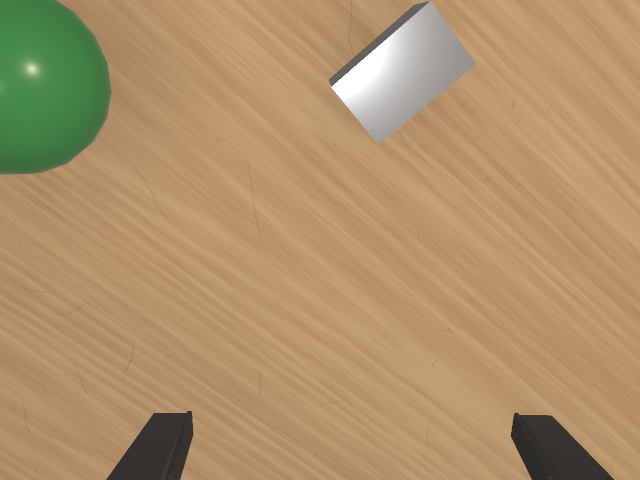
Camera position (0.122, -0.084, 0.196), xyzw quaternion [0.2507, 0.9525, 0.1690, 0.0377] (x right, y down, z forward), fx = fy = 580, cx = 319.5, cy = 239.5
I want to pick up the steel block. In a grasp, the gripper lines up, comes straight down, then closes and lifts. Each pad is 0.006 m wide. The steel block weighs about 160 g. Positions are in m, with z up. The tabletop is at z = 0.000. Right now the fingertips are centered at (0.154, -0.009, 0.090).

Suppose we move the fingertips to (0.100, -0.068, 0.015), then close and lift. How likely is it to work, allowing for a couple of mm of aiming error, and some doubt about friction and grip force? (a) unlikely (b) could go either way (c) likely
a
